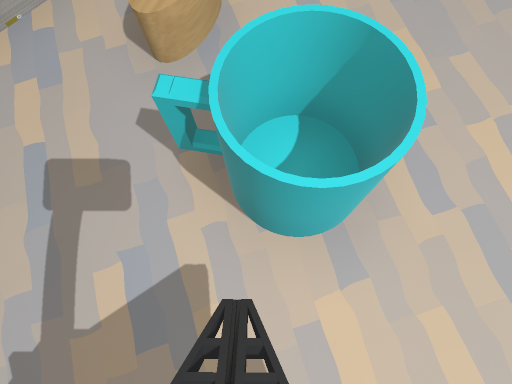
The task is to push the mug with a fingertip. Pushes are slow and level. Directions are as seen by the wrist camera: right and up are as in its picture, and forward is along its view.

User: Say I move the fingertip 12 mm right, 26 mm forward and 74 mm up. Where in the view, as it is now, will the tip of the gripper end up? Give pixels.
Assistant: [267, 122]

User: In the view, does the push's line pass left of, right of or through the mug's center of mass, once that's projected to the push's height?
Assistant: Left of it

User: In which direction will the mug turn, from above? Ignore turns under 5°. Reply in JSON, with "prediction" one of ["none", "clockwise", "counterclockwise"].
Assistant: {"prediction": "clockwise"}
